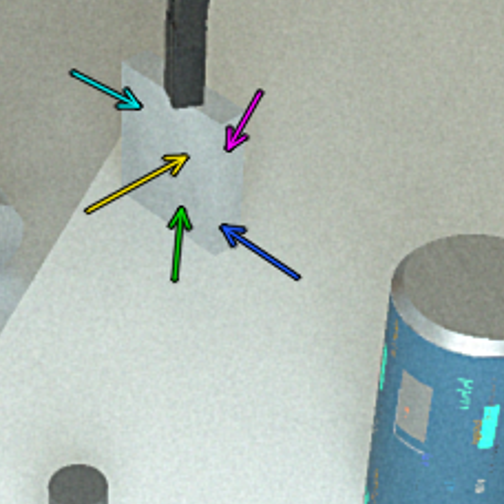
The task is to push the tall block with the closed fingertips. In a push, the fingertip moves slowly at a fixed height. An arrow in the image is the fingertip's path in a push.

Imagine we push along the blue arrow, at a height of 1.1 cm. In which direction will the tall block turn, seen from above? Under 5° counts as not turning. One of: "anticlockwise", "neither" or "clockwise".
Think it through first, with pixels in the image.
The push goes from (297, 277) to (223, 227).
In the image, it goes mostly left.
The center of mass is at (181, 152). Projected to the push's height, it's at (179, 198).
The push's line passes through the center of mass.
Pushing left, through the center of mass, slides it with almost no turn.
Answer: neither
